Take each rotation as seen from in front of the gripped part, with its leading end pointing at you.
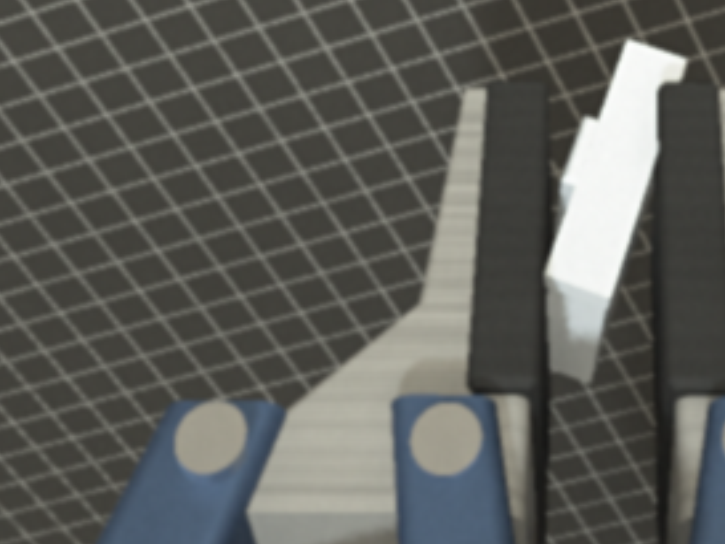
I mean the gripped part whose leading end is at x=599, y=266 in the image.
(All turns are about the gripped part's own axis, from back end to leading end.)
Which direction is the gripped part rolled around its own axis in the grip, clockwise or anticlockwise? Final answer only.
anticlockwise
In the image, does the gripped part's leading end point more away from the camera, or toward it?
away
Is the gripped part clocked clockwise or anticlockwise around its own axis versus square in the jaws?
anticlockwise
